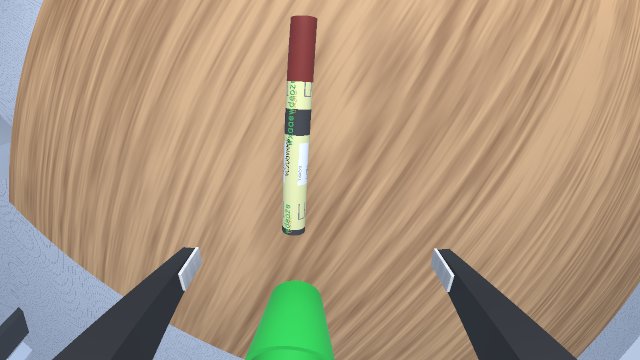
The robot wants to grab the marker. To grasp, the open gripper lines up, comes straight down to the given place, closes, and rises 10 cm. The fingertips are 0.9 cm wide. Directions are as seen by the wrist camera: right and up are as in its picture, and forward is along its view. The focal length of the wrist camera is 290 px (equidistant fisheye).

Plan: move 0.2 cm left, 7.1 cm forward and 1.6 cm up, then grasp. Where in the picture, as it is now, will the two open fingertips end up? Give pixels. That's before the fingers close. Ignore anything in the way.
[236, 207] and [392, 209]

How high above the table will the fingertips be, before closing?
0.8 cm

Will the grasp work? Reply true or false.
true

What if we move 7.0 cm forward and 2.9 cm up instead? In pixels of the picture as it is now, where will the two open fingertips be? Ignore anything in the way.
[239, 188] and [396, 189]

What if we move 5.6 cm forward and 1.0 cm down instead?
[234, 249] and [399, 250]
